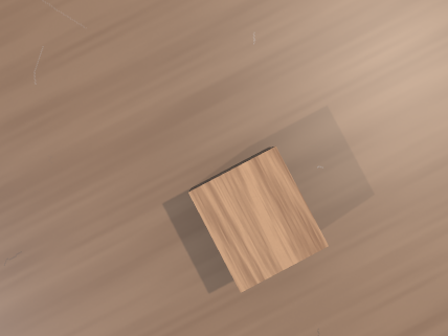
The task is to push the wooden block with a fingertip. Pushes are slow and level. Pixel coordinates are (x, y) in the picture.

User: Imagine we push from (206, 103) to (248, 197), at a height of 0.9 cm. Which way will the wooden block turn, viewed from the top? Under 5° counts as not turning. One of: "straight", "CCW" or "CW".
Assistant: straight
